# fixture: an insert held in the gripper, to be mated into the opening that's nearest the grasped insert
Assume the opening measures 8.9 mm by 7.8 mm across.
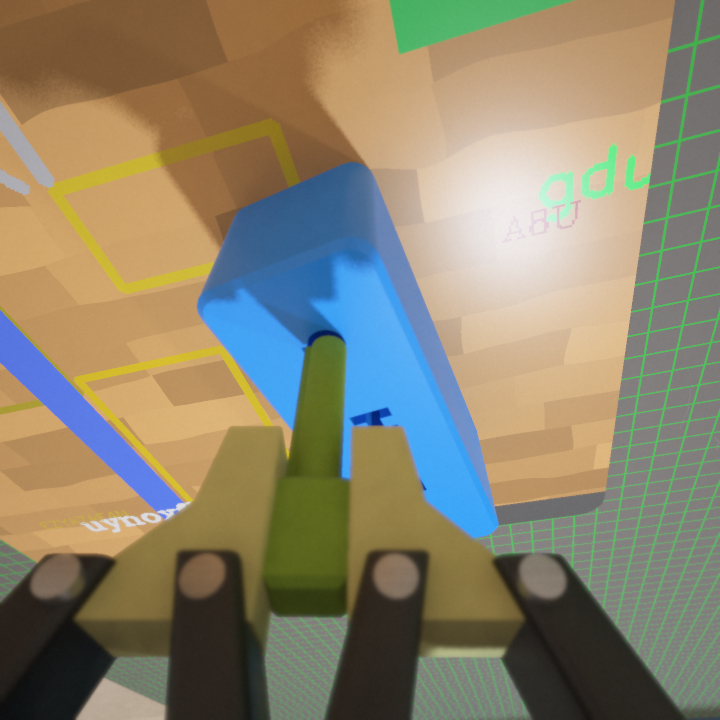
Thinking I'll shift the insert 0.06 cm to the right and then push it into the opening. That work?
Not yet. That move goes the wrong way. Swing the insert's rear end 2 degrees away from the viewer, pivoting on its tip. Turn it 23 degrees anticlockwise, as seen from its rear end. Move the insert 0.06 cm to the left. Then guide it straight in.
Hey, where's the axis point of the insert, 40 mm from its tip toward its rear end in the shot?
(312, 540)
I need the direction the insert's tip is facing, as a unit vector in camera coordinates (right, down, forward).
[0.01, -0.64, 0.77]
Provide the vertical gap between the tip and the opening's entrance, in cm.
0.17 cm
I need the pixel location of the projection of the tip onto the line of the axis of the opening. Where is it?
(326, 351)
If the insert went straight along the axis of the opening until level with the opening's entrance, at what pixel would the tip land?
(329, 344)
